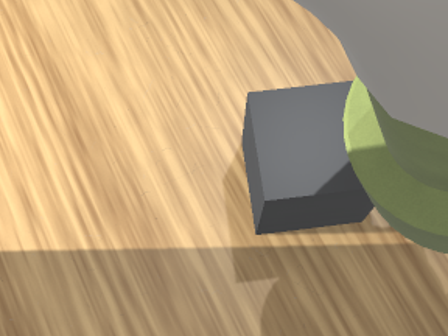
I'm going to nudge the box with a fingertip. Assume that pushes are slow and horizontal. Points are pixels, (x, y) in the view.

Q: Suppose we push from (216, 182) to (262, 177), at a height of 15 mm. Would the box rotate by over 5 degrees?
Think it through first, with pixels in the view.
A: In the view, it goes mostly right.
The center of mass is at (308, 161). Projected to the push's height, it's at (303, 173).
The push's line passes through the center of mass.
Pushing right, through the center of mass, slides it with almost no turn.
Answer: No.
